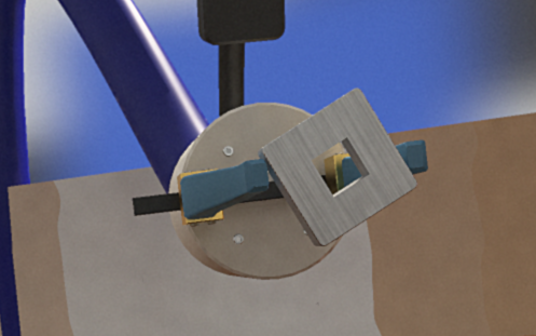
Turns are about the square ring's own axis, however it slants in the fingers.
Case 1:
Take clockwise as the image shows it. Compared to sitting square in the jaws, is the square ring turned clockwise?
No
